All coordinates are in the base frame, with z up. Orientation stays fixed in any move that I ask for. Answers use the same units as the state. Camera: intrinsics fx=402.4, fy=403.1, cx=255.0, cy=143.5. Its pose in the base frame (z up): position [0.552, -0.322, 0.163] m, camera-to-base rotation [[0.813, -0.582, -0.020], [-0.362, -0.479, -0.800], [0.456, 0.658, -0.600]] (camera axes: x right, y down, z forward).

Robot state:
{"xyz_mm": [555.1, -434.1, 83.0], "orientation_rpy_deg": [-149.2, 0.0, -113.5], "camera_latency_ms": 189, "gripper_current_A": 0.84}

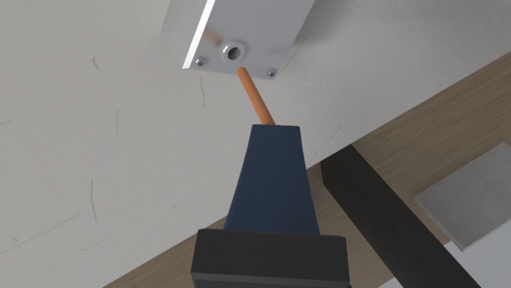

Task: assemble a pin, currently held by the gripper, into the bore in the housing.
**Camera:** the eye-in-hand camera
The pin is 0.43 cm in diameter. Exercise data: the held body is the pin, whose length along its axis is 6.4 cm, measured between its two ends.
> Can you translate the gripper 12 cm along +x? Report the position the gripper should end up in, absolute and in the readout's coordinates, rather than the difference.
[675.1, -434.1, 83.0]
